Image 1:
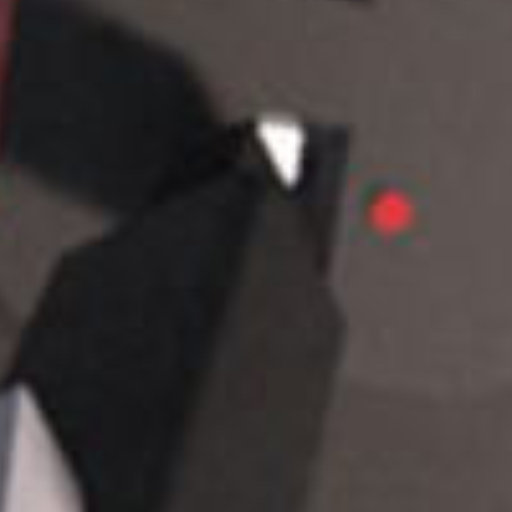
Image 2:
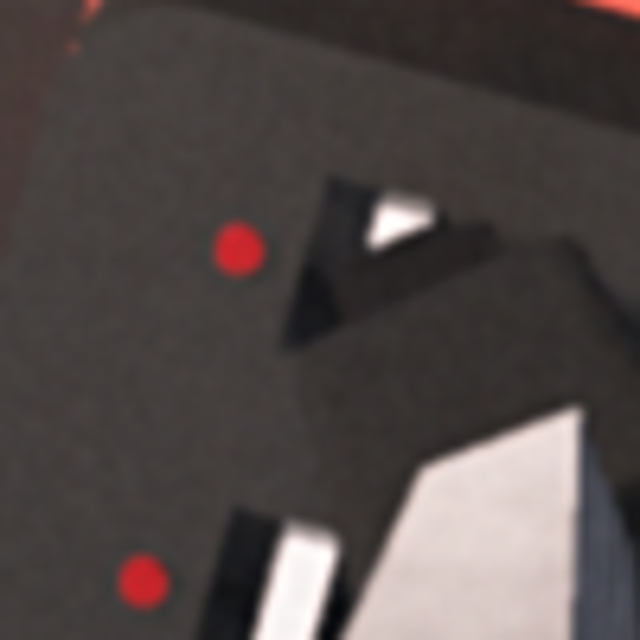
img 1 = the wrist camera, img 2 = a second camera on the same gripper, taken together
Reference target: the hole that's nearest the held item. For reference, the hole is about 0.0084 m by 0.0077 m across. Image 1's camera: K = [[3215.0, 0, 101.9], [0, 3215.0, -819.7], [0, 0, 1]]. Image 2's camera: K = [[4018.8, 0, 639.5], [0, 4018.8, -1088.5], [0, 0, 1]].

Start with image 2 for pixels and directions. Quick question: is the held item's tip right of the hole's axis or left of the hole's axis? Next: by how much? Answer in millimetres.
right, 2.4 mm
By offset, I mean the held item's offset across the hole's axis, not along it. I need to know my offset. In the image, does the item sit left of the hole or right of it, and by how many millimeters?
Right of it, 2.4 mm
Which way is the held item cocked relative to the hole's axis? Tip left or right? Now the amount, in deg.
left, 9 degrees
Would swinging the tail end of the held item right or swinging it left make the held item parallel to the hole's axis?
left
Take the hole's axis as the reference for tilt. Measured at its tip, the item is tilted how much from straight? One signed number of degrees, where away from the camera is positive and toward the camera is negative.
+4°
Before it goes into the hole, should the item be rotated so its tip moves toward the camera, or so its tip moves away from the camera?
It should be rotated so its tip moves toward the camera.
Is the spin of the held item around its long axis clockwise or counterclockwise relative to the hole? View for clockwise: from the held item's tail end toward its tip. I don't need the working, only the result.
counterclockwise
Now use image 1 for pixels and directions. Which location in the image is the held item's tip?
(230, 207)
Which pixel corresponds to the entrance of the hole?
(272, 191)
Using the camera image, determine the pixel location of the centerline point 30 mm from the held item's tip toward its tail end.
(145, 460)
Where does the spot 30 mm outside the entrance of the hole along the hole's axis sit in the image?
(306, 397)
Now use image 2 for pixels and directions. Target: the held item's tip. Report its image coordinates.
(436, 314)
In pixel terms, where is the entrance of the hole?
(385, 289)
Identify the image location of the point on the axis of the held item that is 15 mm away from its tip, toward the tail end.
(483, 427)
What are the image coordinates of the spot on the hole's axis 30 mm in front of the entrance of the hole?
(333, 570)
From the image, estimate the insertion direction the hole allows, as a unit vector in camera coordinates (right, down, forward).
[0.00, 0.00, 1.00]
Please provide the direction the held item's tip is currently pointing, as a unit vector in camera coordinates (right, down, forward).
[-0.17, 0.04, 0.98]
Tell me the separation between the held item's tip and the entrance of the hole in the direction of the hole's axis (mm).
2.6 mm
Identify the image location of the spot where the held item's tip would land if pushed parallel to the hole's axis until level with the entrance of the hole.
(439, 294)
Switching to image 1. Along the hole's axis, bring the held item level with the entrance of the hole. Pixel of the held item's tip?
(228, 192)
